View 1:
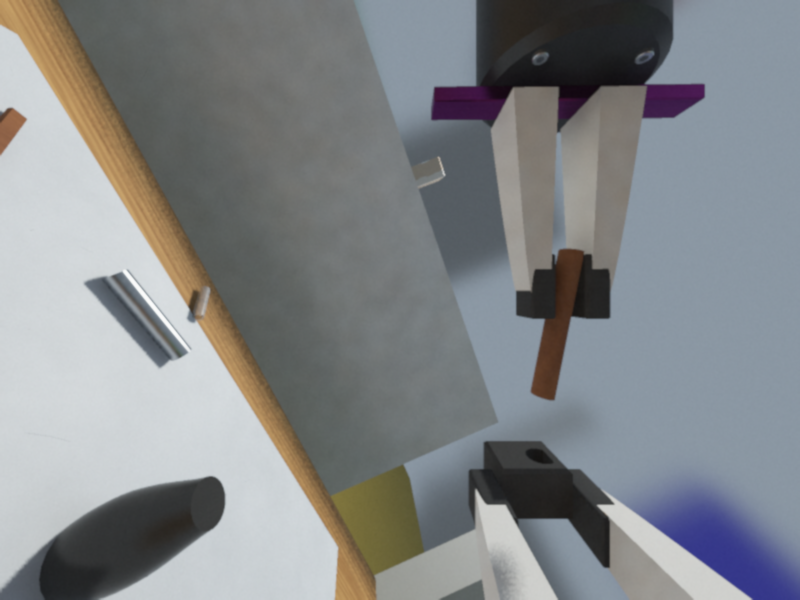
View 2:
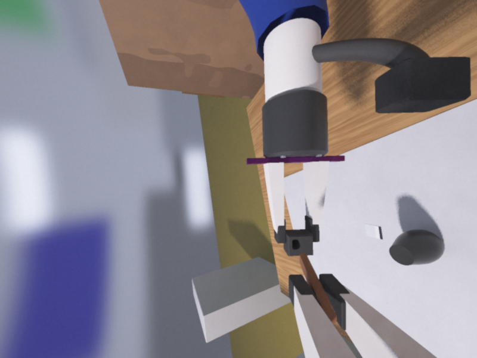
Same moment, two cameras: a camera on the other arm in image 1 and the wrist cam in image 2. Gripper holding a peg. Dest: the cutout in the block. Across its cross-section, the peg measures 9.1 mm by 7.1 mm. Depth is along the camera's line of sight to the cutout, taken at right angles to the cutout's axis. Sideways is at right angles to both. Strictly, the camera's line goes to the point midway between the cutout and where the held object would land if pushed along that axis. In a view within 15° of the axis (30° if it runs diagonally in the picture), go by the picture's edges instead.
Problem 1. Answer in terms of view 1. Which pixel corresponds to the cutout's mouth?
(540, 455)
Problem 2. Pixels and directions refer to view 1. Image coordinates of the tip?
(542, 395)
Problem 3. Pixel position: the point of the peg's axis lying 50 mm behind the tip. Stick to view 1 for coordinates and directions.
(567, 270)
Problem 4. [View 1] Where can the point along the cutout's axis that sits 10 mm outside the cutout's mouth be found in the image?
(539, 429)
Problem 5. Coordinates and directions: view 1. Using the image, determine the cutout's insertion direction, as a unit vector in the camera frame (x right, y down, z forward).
[0.00, 1.00, 0.00]
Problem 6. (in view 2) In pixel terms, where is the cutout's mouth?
(295, 244)
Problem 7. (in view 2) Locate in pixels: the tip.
(302, 258)
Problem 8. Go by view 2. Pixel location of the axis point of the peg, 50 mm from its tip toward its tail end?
(322, 304)
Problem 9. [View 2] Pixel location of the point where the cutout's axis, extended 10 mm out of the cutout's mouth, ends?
(299, 249)
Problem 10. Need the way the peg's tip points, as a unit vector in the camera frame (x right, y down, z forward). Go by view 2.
[0.17, -0.01, 0.99]
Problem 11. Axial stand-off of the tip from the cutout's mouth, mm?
22.6 mm
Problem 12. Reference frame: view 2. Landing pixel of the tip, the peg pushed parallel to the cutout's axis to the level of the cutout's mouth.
(293, 246)
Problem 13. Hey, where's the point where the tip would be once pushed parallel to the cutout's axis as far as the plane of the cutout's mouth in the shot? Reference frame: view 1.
(543, 453)
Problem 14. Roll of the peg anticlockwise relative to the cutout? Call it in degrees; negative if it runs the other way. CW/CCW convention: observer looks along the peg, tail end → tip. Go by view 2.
-1
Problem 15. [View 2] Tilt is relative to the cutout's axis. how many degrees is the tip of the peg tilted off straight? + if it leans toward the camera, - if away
-7°
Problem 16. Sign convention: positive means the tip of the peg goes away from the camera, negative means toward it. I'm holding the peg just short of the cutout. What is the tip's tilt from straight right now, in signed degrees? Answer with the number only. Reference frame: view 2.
7
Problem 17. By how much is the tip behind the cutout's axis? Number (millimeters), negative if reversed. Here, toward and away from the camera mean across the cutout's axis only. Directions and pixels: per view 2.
0.2
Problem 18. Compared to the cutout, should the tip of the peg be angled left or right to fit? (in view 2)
Left.
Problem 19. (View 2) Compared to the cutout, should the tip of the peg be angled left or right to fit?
Left.
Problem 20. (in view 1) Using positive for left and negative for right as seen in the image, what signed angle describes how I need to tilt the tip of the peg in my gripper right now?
-10°
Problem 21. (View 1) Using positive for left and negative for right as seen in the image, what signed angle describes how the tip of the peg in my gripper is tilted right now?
10°
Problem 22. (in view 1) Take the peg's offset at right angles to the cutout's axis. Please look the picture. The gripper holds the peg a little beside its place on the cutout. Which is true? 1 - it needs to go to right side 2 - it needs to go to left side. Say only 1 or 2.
2
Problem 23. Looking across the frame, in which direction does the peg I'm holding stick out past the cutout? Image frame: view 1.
To the right.
